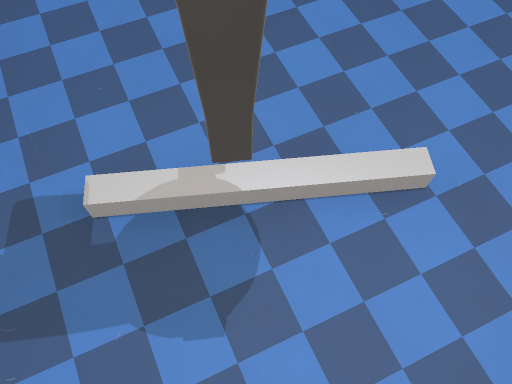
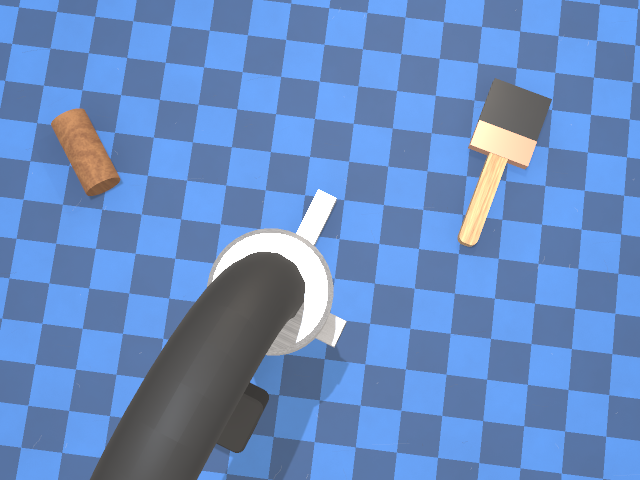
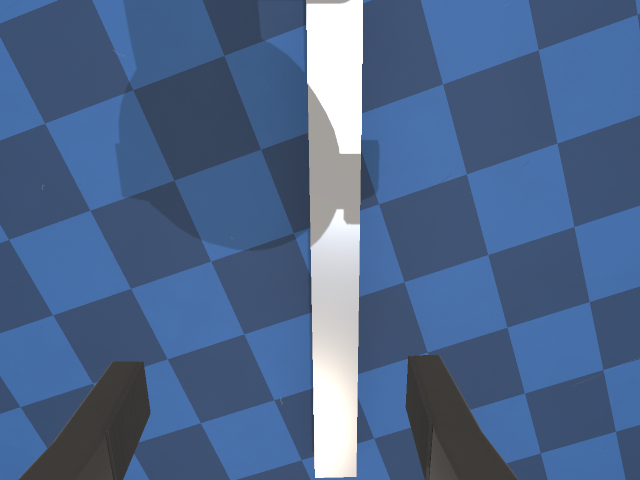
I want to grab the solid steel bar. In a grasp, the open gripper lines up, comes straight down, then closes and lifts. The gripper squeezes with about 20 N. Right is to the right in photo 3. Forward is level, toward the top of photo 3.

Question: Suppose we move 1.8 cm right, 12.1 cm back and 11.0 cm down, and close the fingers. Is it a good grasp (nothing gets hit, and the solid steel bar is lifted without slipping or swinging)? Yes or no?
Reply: No
